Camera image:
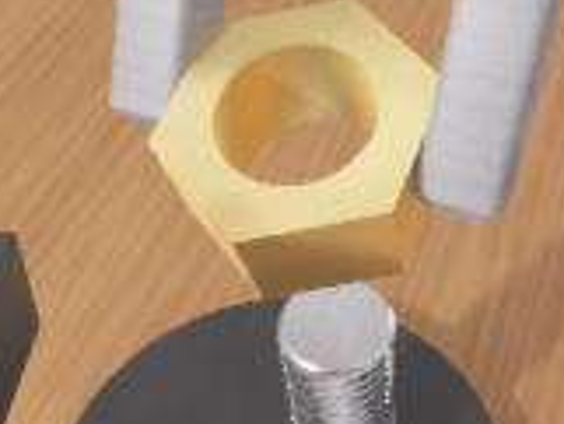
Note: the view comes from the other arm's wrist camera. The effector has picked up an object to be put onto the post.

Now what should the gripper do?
Tilt the object's top 7° to the right and 12° away from the viewer, pivoting on its bottom. Shift the object 0.8 mm to the right and 0.6 mm toward the viewer. Then guide it straight on.
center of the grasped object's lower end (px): (319, 182)
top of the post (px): (336, 321)
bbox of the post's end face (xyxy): [281, 277, 390, 369]
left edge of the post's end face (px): (281, 326)
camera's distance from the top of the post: 18.2 cm
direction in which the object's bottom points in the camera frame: [0.15, 0.46, 0.88]
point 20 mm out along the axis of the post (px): (330, 260)
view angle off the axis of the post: 34°
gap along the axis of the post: 40.4 mm
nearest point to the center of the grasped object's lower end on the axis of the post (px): (324, 184)
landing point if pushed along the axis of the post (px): (331, 319)
